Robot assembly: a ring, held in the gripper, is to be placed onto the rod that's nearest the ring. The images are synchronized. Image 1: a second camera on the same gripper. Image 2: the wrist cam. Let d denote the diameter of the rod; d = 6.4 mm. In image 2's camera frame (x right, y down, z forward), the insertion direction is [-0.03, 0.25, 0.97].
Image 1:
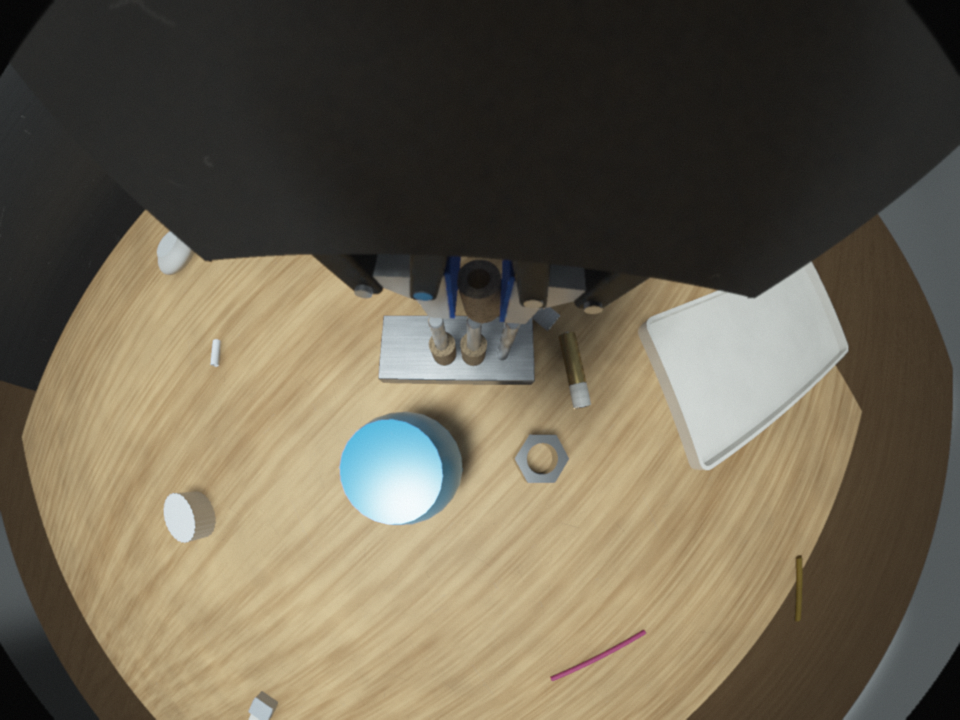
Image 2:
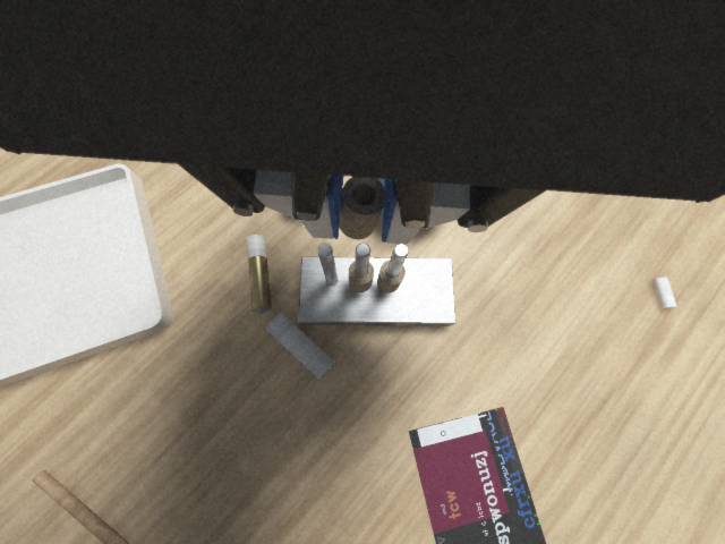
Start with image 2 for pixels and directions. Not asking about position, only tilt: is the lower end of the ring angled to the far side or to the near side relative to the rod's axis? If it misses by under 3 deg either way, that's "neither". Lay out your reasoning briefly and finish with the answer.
Lower end at (356, 222)
10 mm back along its center line: (360, 209)
If it were straight, that would be at (357, 209)
The difference has a component of 0.0 px to the near side
At about 2.85 px/mm, that's 0.0 / 2.85 = 0.0 mm
Its top leans asin(0.0 / 10) = 0° that way
Answer: neither
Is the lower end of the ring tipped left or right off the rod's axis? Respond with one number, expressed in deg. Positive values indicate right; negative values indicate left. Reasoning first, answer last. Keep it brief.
Lower end at (356, 222)
10 mm back along its center line: (360, 209)
If it were straight, that would be at (357, 209)
The difference has a component of 3.1 px right
At about 3.12 px/mm, that's 3.1 / 3.12 = 1.0 mm
Its top leans asin(1.0 / 10) = 6° that way, so its lower end points left
Answer: -6
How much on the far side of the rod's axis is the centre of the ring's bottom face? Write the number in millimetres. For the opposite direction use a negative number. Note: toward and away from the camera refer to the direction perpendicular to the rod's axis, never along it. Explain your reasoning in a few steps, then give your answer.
Image 2: lower end at (356, 222), rod at (363, 249)
Image 1: lower end at (483, 305), rod at (474, 321)
Let g be the gap along the axis, d the offset away from image 2's camera, and s the offset to the right in image 2
s ≈ -2.9 mm
In image 2 it looks 9.3 mm out along the axis: 0.34 g + 0.94 d + 0.03 s = 9.3
In image 1 it looks 5.3 mm out along the axis: 0.35 g - 0.93 d + 0.02 s = 5.3
Solving: g = 21.3 mm, d = 2.3 mm
Answer: 2.3
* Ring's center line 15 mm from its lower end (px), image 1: (479, 286)
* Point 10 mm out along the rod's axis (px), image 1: (474, 311)
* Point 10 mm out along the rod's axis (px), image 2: (363, 240)
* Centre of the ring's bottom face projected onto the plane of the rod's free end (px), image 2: (356, 244)
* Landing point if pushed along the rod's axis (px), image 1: (481, 326)
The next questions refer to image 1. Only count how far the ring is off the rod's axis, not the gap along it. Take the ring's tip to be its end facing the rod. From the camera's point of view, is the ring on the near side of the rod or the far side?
The near side.
